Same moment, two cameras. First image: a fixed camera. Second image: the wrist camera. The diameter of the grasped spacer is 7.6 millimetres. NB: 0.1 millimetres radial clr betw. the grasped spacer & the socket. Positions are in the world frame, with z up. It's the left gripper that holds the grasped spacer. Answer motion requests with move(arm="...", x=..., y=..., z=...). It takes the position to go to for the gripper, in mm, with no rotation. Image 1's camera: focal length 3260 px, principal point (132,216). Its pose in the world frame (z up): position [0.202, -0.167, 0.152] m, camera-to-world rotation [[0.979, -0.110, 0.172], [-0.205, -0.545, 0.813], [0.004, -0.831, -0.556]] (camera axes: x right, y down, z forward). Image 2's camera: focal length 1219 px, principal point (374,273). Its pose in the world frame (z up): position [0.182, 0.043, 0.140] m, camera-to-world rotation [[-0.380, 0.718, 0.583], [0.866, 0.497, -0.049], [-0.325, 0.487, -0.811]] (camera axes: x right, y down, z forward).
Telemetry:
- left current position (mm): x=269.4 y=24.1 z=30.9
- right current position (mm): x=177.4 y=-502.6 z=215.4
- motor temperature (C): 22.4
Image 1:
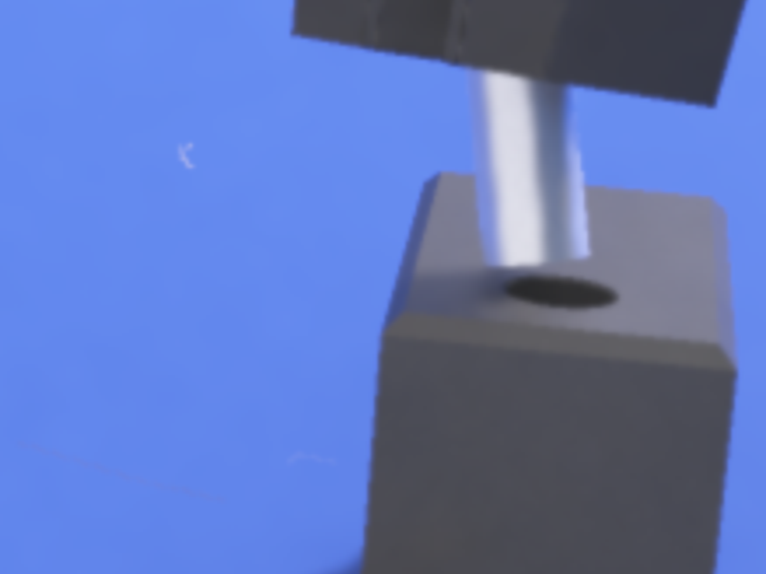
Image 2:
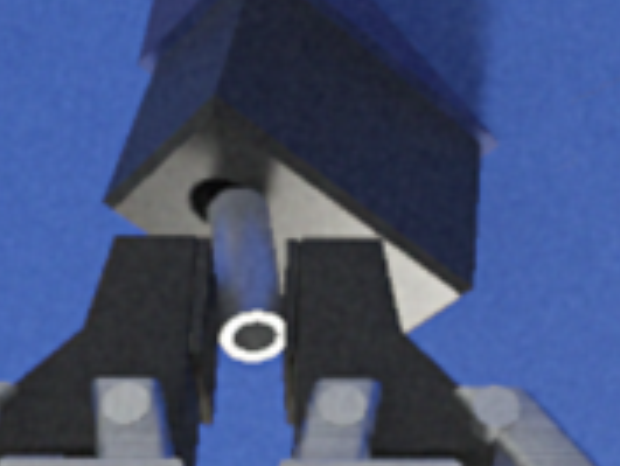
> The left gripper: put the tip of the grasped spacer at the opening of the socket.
move(arm="left", x=270.4, y=21.2, z=29.9)
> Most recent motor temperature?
22.4 C
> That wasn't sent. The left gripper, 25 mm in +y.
move(arm="left", x=269.4, y=49.1, z=30.9)
